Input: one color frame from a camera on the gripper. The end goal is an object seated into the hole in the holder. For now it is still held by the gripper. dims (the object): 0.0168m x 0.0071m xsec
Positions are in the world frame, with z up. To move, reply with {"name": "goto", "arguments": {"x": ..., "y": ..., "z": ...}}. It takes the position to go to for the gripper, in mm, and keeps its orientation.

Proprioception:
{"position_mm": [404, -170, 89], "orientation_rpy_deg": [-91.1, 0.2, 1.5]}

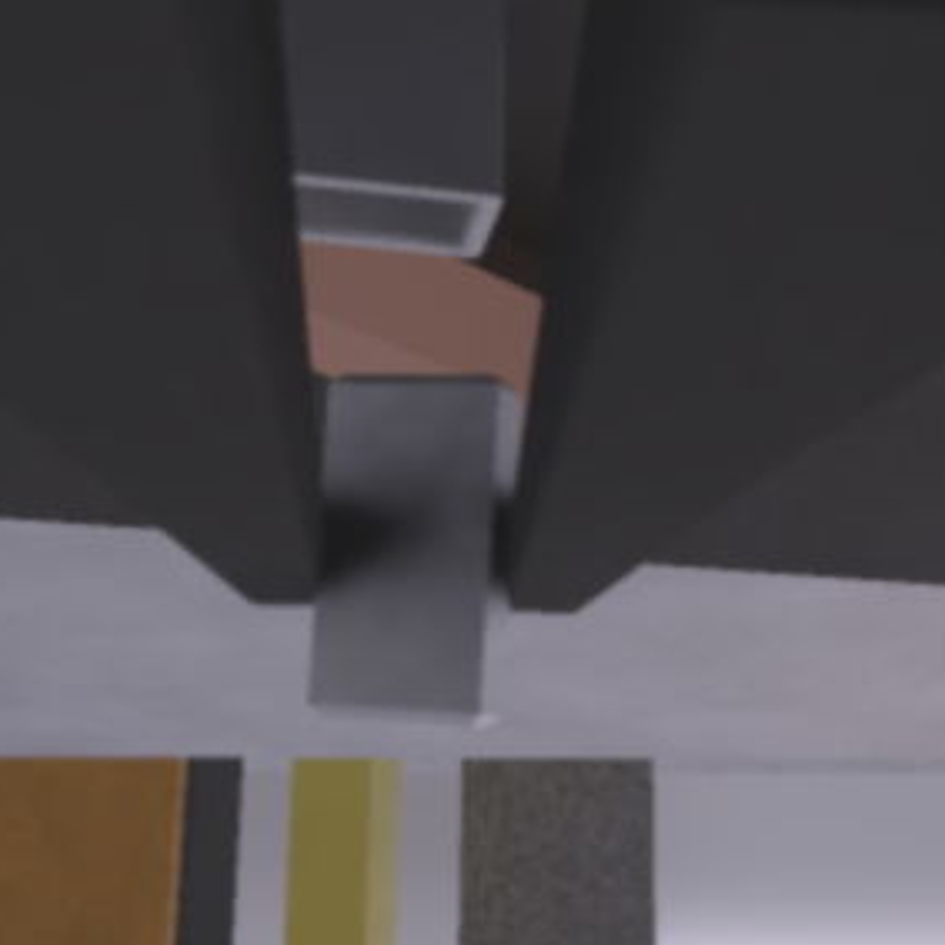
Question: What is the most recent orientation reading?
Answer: [-91.1, 0.2, 1.5]
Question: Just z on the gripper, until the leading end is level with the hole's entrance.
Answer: {"name": "goto", "arguments": {"x": 404, "y": -170, "z": 66}}
